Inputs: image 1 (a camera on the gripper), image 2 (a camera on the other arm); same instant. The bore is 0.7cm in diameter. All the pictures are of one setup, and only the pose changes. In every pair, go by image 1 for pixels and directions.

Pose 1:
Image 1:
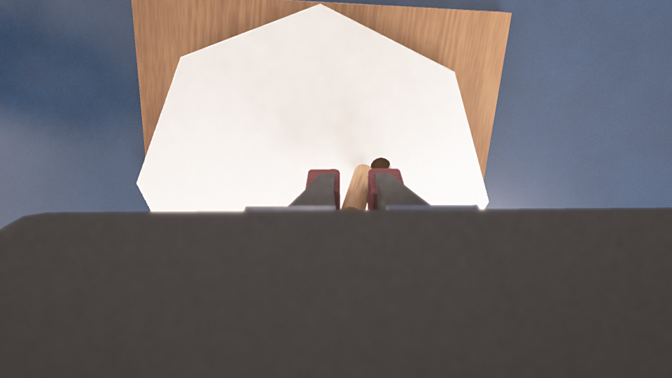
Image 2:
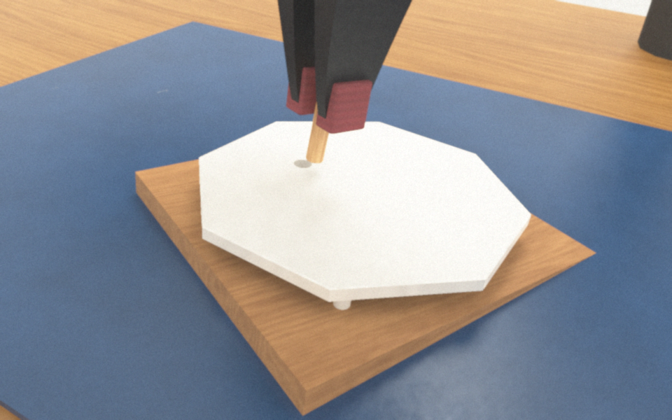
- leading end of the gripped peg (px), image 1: (363, 173)

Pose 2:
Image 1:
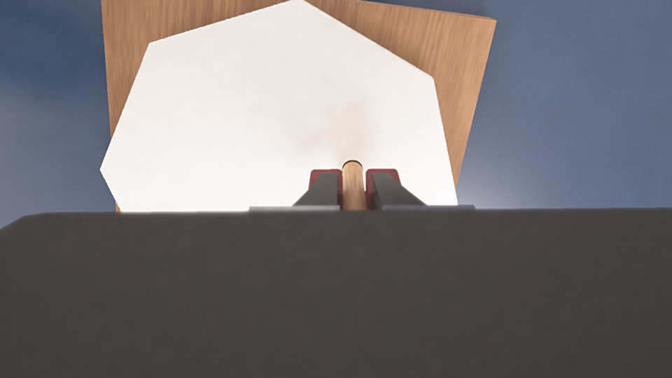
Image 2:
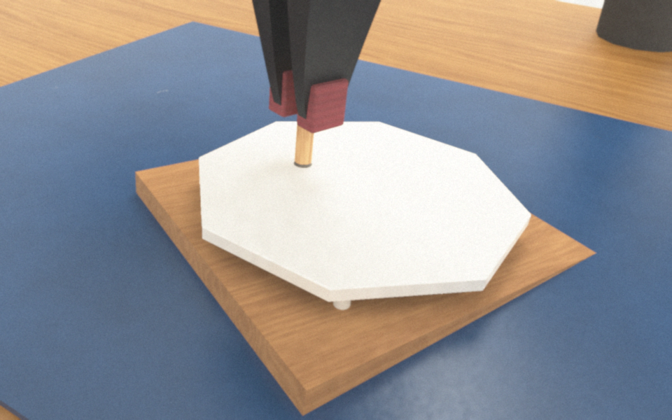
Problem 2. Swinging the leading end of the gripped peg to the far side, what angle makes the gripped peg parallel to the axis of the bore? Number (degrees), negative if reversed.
0.0
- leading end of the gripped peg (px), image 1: (352, 171)

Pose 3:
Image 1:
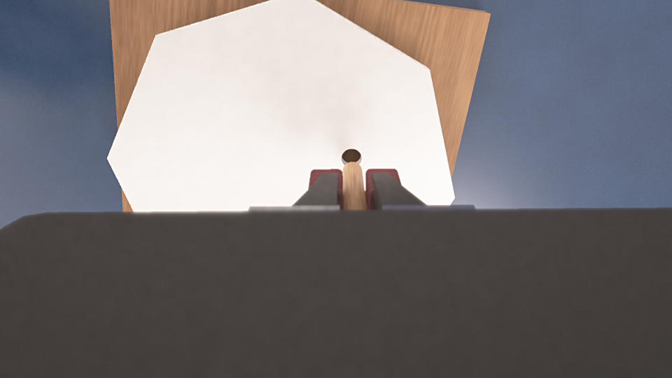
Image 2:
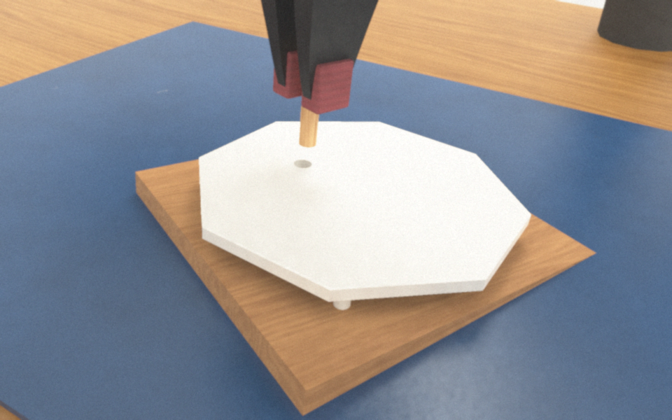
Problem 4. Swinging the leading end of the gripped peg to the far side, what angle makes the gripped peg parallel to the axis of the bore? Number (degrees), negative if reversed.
-0.1
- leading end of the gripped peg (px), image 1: (352, 171)

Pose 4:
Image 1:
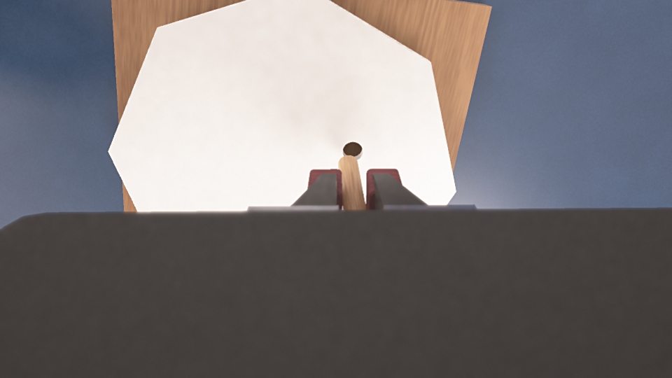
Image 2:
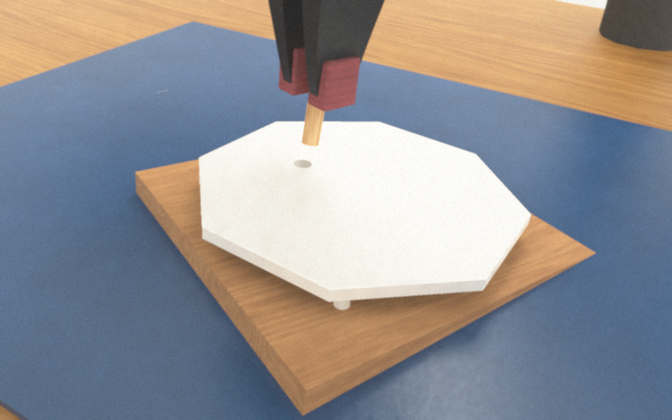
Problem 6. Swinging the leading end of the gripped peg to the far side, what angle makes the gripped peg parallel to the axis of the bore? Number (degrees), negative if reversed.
+8.9
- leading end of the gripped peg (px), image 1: (348, 164)

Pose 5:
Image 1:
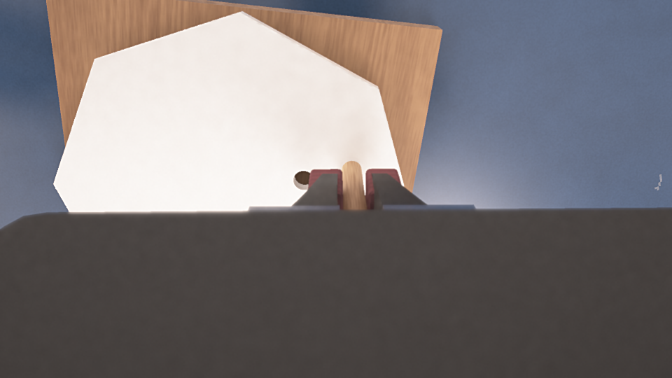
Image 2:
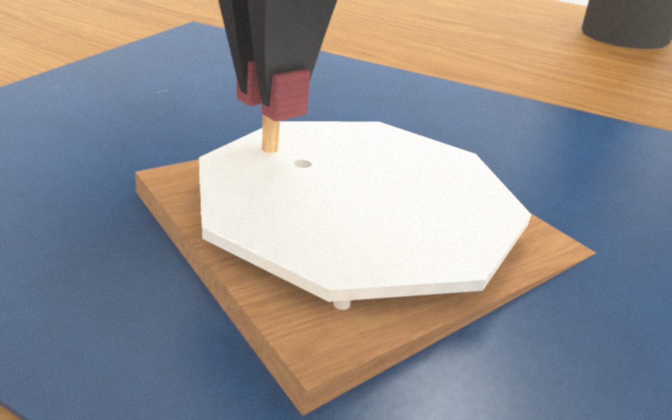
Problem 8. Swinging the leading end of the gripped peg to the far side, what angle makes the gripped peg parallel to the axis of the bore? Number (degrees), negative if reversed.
+1.2
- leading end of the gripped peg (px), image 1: (351, 170)

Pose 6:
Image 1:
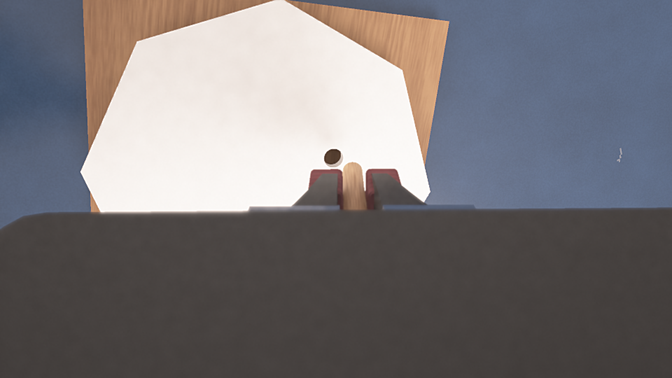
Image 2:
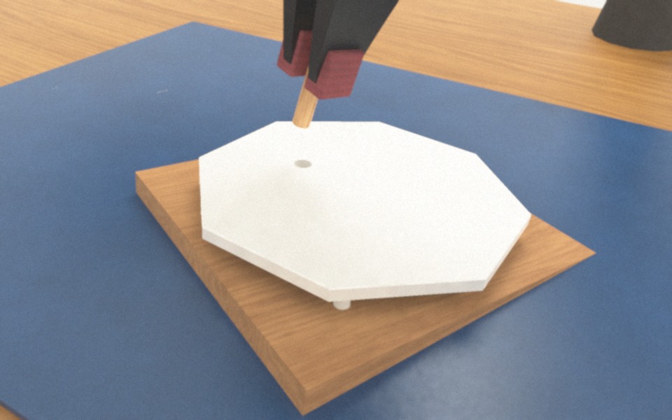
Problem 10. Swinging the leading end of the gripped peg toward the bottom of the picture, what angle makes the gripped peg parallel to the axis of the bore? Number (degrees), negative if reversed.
+5.9
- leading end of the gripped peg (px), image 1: (352, 171)
